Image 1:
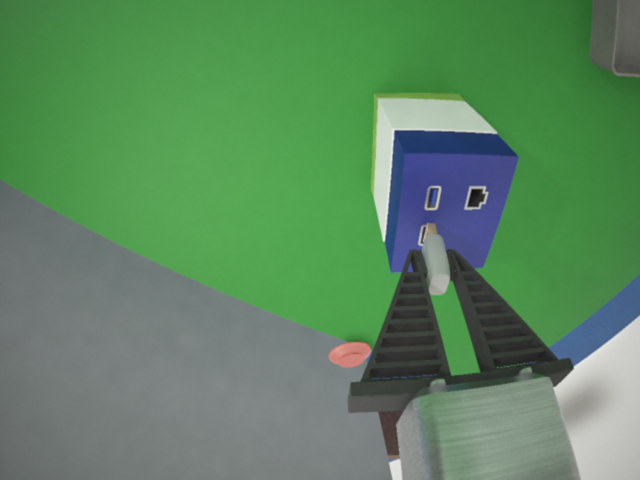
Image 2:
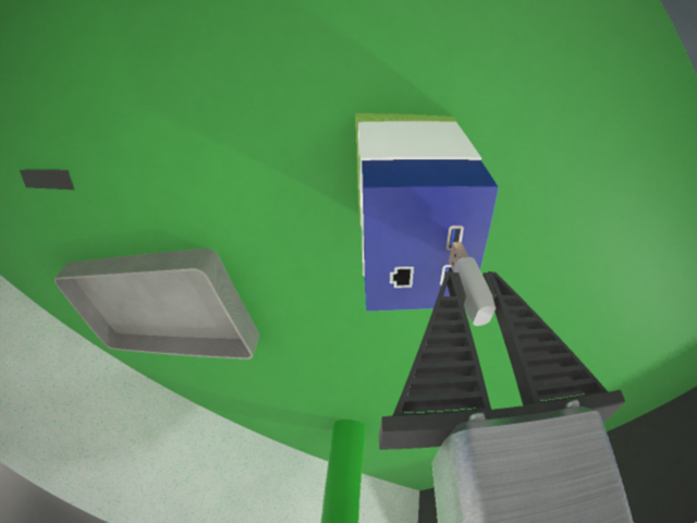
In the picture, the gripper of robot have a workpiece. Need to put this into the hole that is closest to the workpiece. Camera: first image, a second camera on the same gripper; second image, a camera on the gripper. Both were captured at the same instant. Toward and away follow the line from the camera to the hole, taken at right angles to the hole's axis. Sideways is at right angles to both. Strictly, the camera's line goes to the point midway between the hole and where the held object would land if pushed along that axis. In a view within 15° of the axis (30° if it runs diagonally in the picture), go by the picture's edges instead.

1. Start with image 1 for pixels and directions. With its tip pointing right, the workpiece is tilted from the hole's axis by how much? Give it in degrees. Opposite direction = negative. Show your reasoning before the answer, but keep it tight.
Tip at [429, 232]
30 mm back along its center line: [436, 269]
If it were straight, that would be at [443, 272]
The difference has a component of 5.7 px left
At about 2.09 px/mm, that's 5.7 / 2.09 = 2.7 mm
Its tail end leans asin(2.7 / 30) = 5° that way, so its tip points right
=> +5

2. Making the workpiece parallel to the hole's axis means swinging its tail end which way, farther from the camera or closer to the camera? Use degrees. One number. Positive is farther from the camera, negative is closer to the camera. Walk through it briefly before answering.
Tip at [429, 232]
30 mm back along its center line: [436, 269]
If it were straight, that would be at [443, 272]
The difference has a component of 4.6 px closer to the camera
At about 1.37 px/mm, that's 4.6 / 1.37 = 3.4 mm
Its tail end leans asin(3.4 / 30) = 7° that way, so its tip points farther from the camera
=> +7

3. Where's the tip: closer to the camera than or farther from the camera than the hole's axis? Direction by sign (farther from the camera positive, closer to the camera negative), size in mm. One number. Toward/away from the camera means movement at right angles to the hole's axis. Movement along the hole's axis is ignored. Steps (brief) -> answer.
Image 1: tip at [429, 232], hole at [425, 235]
Image 2: tip at [454, 251], hole at [454, 238]
Let g be the gap along the axis, d the offset away from image 1's camera, and s the offset to the right in image 1
s ≈ 2.2 mm
In image 1 it looks -0.9 mm out along the axis: 0.68 g + 0.73 d - 0.01 s = -0.9
In image 2 it looks 5.9 mm out along the axis: 0.65 g - 0.76 d + 0.01 s = 5.9
Solving: g = 3.7 mm, d = -4.6 mm
=> -4.6

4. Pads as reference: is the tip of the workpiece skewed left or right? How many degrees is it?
right, 8 degrees
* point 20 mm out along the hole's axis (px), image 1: [434, 260]
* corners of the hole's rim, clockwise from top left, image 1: [423, 226], [431, 226], [428, 243], [420, 243]
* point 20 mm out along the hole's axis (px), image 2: [464, 265]
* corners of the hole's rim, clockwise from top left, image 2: [451, 228], [461, 227], [457, 248], [448, 248]
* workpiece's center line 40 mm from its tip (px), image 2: [484, 315]
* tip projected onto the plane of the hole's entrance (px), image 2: [453, 246]
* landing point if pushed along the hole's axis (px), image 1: [427, 228]
